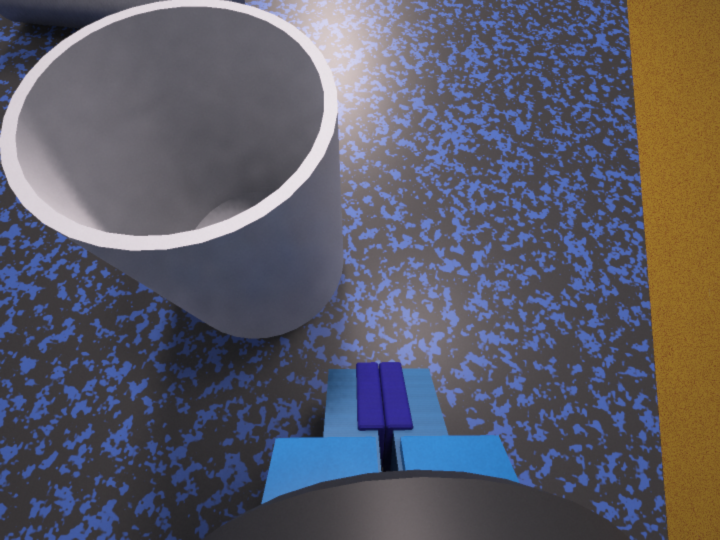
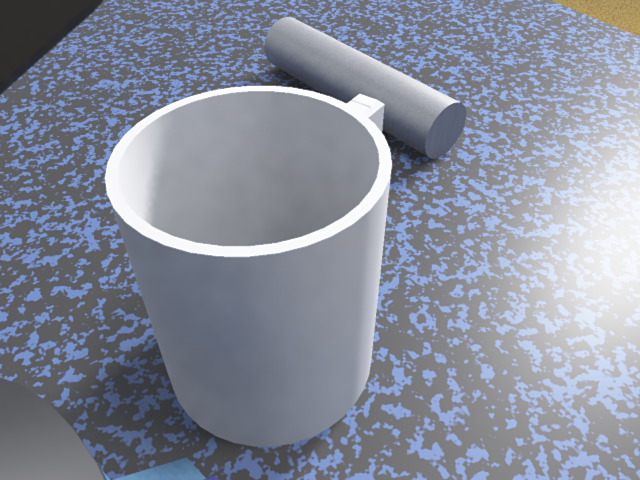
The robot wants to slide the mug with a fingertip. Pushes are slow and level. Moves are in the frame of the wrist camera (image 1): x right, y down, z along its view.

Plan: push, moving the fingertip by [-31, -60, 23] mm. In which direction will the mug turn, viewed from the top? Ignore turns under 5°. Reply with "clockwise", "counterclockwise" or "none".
counterclockwise

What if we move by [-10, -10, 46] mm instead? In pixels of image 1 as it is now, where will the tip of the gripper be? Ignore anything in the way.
[351, 330]

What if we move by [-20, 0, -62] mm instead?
[267, 510]

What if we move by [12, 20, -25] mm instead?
[427, 490]

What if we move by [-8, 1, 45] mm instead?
[355, 355]

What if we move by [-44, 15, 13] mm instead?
[256, 413]
